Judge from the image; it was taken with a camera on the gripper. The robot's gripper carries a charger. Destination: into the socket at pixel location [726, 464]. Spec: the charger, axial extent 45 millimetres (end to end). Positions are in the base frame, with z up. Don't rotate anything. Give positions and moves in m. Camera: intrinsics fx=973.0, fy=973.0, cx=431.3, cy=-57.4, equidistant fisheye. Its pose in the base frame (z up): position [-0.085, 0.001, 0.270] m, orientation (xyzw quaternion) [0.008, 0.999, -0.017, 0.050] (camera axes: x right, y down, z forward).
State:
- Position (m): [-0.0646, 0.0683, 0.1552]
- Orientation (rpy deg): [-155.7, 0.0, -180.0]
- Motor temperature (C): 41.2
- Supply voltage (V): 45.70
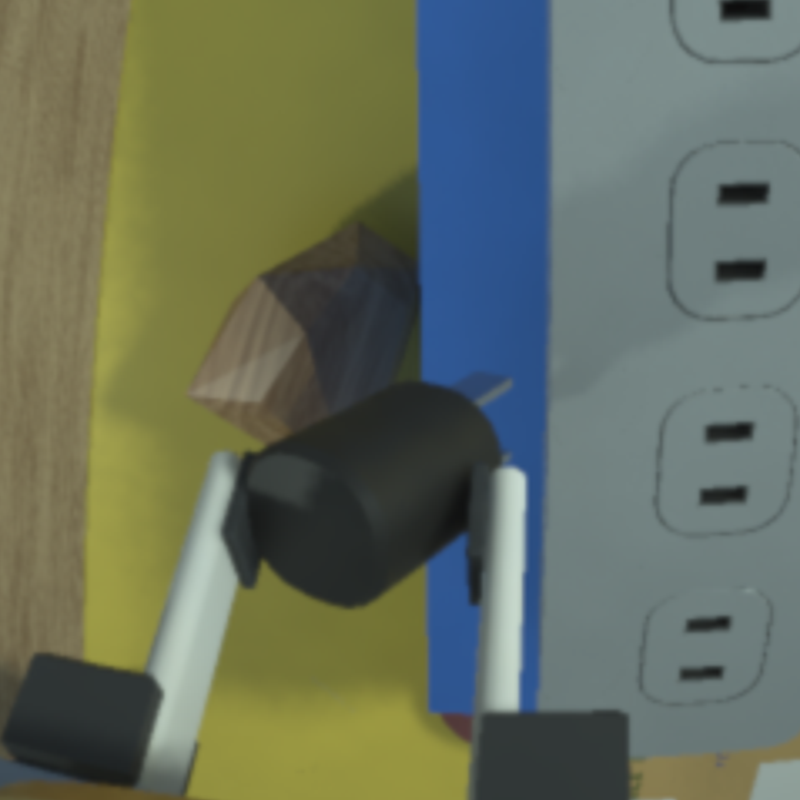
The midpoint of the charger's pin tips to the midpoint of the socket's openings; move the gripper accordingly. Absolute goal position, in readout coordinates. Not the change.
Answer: [-0.1035, 0.0831, 0.1475]
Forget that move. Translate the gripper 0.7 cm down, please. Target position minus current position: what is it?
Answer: [0.0000, 0.0000, -0.0070]
